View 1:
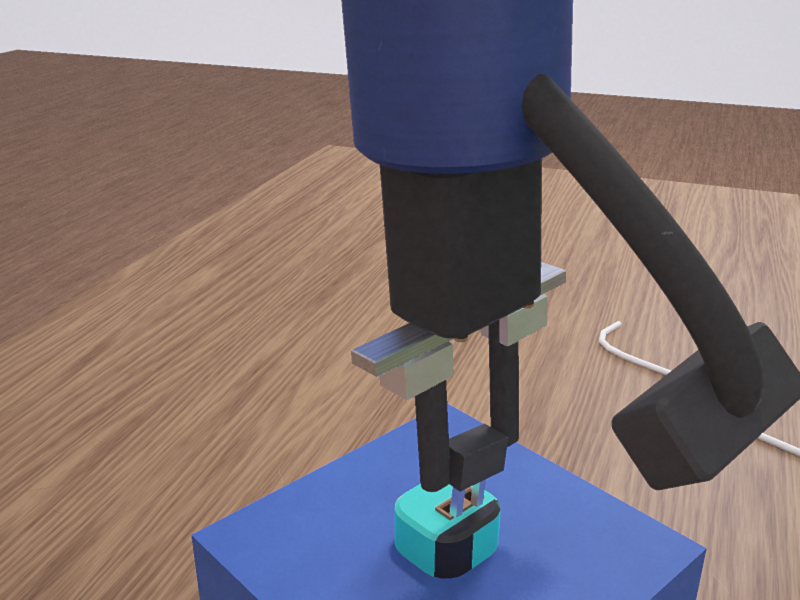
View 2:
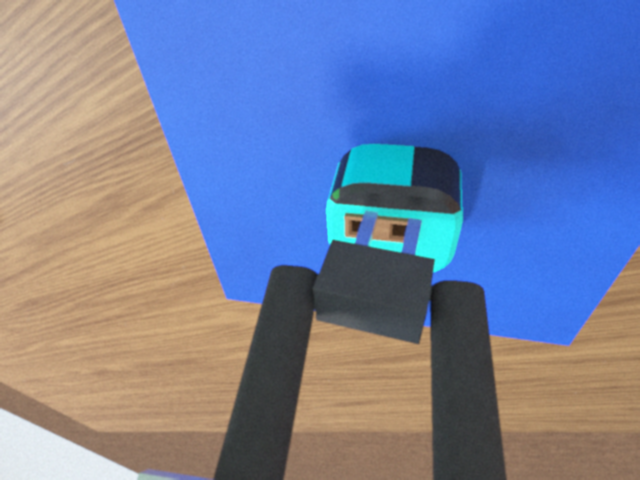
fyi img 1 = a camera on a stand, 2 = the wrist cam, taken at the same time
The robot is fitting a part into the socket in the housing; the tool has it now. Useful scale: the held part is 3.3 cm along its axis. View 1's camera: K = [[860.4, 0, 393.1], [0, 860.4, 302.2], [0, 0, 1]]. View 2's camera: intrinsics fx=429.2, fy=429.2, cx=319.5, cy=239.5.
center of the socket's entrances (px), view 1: (460, 501)
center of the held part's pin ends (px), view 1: (466, 508)
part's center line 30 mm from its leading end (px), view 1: (474, 445)
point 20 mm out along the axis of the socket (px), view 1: (461, 461)
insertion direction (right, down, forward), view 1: [0.00, 0.90, 0.44]
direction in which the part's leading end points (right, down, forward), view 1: [-0.07, 0.92, 0.38]
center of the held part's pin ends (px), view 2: (392, 219)
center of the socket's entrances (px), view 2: (379, 230)
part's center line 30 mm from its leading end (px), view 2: (369, 307)
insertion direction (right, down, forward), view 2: [0.20, -0.72, 0.66]
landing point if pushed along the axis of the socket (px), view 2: (393, 214)
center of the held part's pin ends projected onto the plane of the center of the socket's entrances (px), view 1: (466, 513)
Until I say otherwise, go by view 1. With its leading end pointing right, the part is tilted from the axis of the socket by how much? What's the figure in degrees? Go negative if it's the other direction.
-3.5
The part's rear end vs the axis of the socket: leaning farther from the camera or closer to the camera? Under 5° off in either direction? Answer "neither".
neither
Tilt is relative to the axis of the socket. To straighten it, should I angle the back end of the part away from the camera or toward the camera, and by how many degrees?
Toward the camera, 3.8 degrees
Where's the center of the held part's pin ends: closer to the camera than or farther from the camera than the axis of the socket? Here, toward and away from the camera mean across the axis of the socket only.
closer
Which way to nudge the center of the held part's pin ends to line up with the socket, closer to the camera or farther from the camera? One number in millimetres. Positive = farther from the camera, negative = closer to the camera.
7.3
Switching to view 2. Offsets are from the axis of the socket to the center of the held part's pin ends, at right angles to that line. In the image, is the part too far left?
No
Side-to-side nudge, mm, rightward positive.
-3.3 mm
